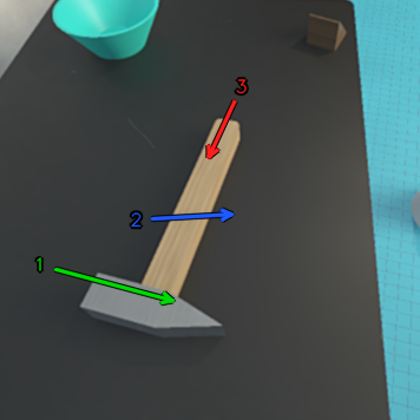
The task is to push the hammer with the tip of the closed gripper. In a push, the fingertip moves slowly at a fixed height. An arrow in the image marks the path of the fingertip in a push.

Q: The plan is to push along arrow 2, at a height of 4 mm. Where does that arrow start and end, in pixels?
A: From (152, 218) to (231, 214)

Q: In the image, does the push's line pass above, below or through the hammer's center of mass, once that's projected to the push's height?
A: Above it

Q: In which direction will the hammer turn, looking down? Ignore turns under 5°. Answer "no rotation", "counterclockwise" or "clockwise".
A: clockwise
